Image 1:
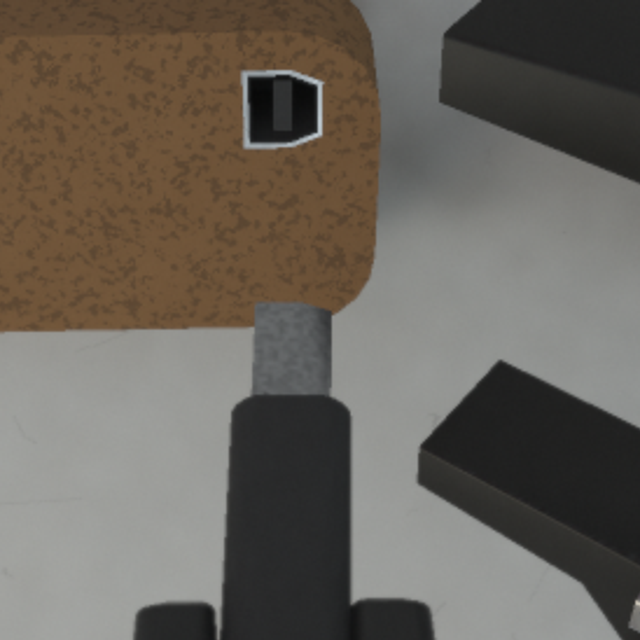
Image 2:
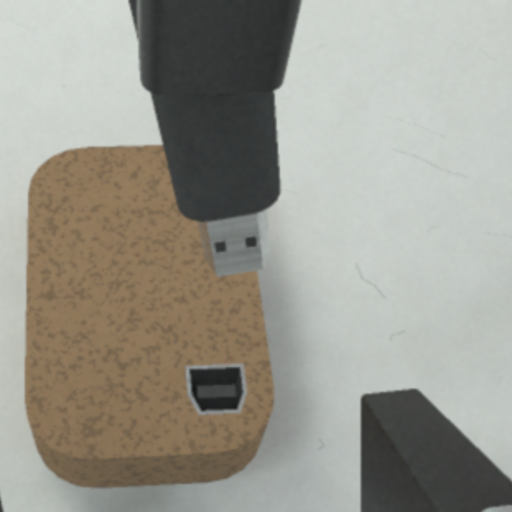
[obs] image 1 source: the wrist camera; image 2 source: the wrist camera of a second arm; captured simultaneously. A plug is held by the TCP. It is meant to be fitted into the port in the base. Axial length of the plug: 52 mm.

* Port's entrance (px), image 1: (282, 109)
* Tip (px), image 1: (293, 327)
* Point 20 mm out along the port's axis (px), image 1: (285, 210)
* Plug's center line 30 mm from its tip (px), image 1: (287, 597)
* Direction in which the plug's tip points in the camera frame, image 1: [0.03, -0.87, 0.50]
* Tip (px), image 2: (237, 250)
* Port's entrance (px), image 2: (217, 389)
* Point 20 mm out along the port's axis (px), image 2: (229, 325)
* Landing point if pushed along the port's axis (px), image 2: (211, 392)
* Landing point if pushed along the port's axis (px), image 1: (287, 116)
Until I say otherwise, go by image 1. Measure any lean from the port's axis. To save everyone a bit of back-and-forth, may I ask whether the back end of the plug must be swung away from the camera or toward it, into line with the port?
Toward
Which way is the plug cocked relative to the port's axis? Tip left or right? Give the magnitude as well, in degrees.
Right, 2 degrees
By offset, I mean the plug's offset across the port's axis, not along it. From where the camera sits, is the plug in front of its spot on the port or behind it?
behind
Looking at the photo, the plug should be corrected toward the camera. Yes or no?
Yes
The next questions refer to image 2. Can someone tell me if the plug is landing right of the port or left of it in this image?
It's landing left of it.
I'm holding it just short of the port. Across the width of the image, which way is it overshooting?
To the left.
